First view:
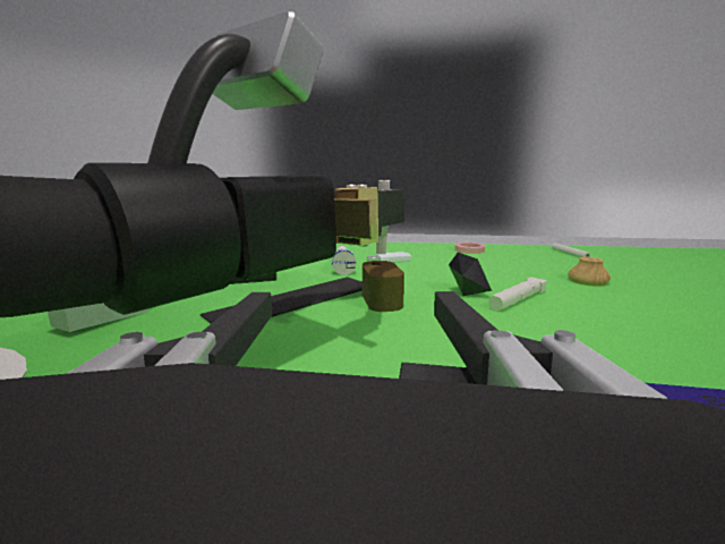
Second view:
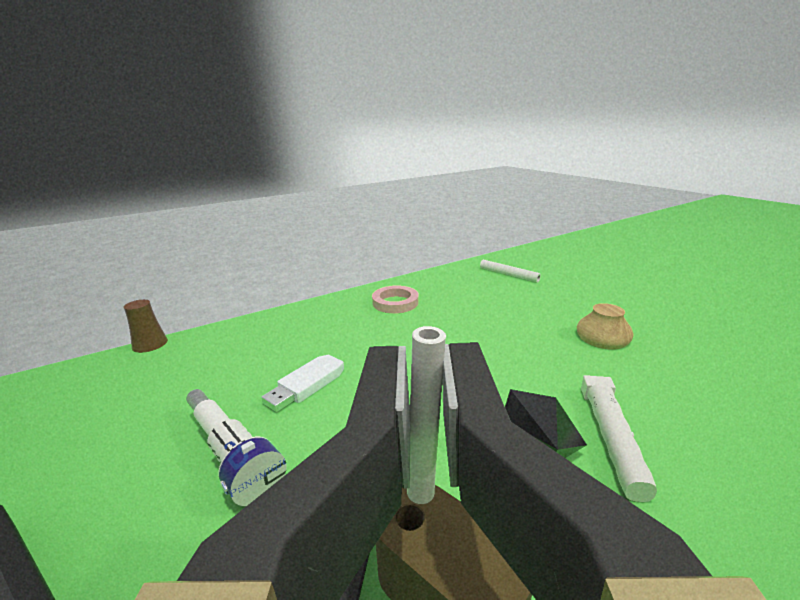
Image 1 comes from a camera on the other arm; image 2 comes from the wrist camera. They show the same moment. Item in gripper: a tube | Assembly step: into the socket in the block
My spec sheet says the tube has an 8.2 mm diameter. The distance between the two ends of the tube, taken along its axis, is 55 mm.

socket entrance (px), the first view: (376, 263)
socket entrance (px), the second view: (409, 516)
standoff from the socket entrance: 8.7 mm
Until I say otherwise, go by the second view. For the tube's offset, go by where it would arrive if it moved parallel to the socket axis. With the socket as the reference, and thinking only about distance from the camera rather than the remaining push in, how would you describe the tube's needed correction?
Closer to the camera
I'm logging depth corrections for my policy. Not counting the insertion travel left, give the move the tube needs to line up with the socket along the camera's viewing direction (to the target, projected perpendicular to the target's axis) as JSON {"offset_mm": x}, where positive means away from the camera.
{"offset_mm": -1.7}
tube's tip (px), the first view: (381, 253)
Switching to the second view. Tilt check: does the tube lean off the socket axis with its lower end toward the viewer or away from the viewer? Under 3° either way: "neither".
neither
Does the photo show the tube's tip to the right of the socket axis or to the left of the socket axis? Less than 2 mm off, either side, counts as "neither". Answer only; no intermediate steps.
right
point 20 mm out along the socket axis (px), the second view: (408, 469)
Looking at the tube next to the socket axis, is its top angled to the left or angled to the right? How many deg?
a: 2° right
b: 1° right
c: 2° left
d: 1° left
a
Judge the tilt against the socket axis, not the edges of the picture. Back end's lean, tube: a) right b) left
a
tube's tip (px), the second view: (420, 492)
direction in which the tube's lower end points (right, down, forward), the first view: [-0.03, 0.96, 0.29]
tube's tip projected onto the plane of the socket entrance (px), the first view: (381, 264)
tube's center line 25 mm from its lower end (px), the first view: (382, 221)
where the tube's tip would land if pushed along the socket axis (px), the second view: (420, 511)
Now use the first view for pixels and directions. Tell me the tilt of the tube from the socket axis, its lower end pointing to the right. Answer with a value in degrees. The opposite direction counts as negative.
-2
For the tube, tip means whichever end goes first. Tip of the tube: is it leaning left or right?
Left.
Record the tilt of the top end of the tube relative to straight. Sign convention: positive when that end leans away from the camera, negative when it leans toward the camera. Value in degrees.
-2°
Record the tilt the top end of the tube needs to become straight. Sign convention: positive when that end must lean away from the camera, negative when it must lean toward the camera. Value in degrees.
2°
